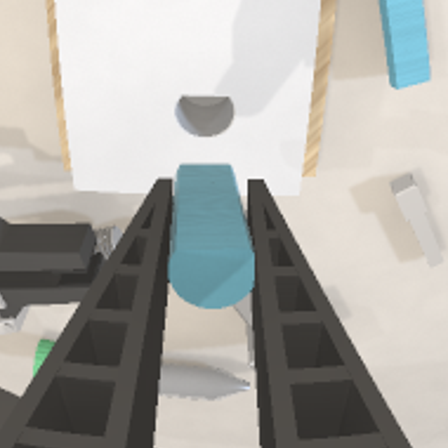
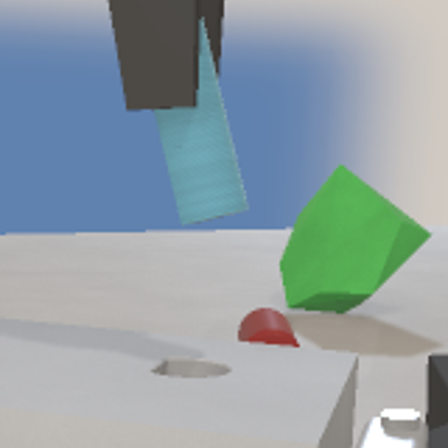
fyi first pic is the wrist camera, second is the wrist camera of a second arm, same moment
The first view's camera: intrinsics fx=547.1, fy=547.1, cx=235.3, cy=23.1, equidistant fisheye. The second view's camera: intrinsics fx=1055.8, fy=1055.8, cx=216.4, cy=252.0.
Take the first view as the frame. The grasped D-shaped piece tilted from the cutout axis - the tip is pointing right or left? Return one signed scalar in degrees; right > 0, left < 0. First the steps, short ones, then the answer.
Tip at (205, 180)
50 mm back along its center line: (212, 263)
If it were straight, that would be at (204, 321)
The difference has a component of 7.6 px right
At about 5.13 px/mm, that's 7.6 / 5.13 = 1.5 mm
Its rear end leans asin(1.5 / 50) = 2° that way, so its tip points left
Answer: -2
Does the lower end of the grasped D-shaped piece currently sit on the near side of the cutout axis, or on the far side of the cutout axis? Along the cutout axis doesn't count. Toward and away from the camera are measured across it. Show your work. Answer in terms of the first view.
The first view: tip at (205, 180), cutout at (204, 113)
The second view: tip at (210, 218), cutout at (185, 366)
Let g be the gap along the axis, d the offset away from the first view's camera, and s the offset to the right in the first view
s ≈ 0.4 mm
In the first view it looks 18.6 mm out along the axis: 0.49 g + 0.87 d = 18.6
In the second view it looks 30.9 mm out along the axis: 0.98 g - 0.05 d + 0.21 s = 30.9
Solving: g = 31.6 mm, d = 3.6 mm
Answer: far side
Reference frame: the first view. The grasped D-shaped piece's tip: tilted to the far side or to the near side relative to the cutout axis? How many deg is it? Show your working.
If it were straight, the grasped D-shaped piece would be seen about 36° from end-on
It's seen about 19° from end-on
Its rear end leans 36 - 19 = 17° to the near side, so its tip points to the far side
Answer: far side, 17°
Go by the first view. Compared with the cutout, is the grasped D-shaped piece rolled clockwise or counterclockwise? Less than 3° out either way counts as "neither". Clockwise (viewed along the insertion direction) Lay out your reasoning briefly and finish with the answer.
Across its tip, its midline runs from (175, 180) to (235, 179)
Matched to the cutout, that would run from (175, 179) to (235, 180)
So it's rolled about 1° counterclockwise
Answer: neither
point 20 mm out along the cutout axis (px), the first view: (204, 146)
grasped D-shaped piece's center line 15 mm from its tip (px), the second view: (193, 148)
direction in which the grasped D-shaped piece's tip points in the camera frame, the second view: [0.23, 0.97, 0.01]
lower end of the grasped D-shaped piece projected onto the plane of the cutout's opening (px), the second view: (201, 368)
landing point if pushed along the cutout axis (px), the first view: (206, 122)
